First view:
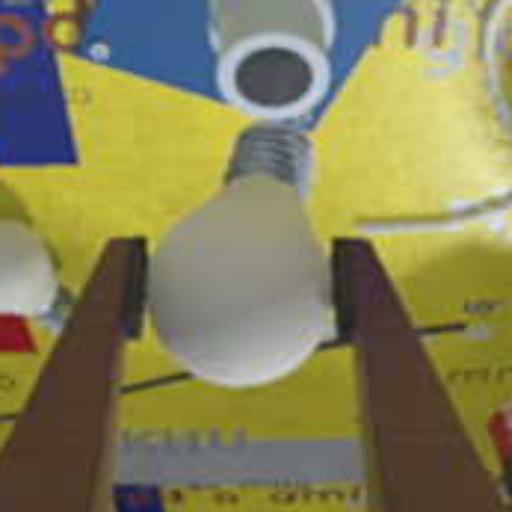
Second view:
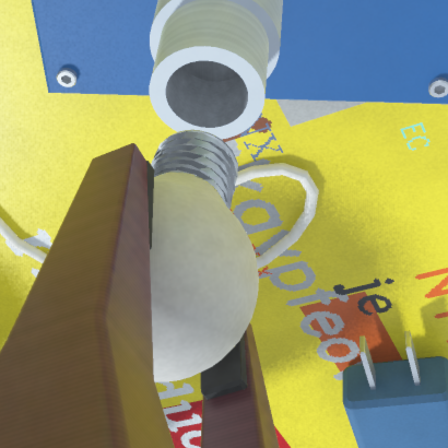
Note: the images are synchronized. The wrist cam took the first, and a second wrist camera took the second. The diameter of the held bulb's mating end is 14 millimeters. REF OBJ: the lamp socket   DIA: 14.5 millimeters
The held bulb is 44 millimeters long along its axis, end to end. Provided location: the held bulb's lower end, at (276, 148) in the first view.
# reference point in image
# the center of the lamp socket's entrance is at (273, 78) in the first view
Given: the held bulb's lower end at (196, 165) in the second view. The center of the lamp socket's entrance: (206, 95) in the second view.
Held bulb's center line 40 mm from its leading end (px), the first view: (225, 346)
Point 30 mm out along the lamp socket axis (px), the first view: (277, 199)
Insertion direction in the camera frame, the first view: [0.00, -0.76, 0.65]
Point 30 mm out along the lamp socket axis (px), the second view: (188, 215)
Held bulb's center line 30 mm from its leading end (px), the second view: (158, 278)
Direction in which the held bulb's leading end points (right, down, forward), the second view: [0.17, -0.56, 0.81]
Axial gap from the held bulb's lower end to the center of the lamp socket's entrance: 18.7 mm
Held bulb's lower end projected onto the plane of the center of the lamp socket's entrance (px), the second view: (207, 95)
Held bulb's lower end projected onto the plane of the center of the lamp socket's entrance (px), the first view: (273, 77)
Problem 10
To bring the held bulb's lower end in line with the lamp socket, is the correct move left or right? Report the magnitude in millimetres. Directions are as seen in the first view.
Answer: 0.0 mm
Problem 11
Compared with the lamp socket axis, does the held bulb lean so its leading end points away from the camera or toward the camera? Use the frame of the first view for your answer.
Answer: Away
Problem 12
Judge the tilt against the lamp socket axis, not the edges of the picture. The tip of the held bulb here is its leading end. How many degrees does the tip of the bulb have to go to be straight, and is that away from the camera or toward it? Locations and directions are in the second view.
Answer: 10°, toward the camera
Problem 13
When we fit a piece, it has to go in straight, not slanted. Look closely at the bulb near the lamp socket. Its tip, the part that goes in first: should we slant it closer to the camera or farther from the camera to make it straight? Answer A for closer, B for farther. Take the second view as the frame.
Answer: A
